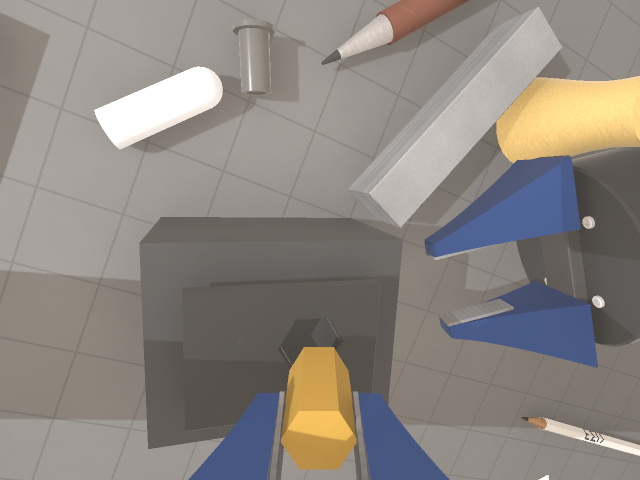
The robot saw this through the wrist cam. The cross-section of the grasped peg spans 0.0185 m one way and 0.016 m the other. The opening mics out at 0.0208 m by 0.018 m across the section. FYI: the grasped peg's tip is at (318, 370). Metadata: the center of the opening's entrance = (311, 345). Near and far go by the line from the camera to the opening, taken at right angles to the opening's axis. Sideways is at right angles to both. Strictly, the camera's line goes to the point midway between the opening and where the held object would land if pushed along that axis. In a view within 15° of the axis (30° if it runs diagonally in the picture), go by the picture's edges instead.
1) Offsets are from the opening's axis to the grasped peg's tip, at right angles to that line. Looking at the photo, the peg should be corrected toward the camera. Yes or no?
Yes
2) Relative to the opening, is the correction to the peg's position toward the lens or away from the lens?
Toward the lens
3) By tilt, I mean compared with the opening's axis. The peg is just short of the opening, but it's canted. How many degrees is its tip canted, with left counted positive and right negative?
-15°
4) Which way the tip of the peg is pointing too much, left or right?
It points too much to the right.
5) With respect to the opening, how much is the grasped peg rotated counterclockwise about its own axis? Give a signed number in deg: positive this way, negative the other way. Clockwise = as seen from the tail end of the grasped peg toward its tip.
3
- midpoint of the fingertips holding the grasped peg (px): (318, 406)
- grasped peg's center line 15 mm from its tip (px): (318, 401)
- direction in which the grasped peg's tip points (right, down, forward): [0.00, -0.20, 0.98]
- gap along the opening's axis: 0.0073 m
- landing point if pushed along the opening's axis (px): (312, 358)
